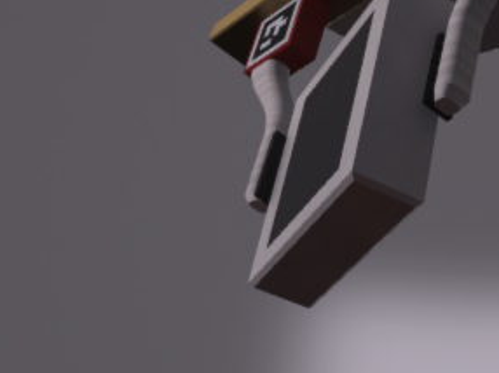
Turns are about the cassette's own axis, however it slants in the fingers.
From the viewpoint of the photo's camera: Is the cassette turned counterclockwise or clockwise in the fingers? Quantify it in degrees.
15° counterclockwise
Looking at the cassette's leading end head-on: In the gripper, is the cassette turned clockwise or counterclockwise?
counterclockwise
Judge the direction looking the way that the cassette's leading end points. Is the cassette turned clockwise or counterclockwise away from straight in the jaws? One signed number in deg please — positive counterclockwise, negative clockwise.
-15
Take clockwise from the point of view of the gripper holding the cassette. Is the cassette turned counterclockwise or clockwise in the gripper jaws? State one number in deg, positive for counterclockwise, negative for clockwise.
-15
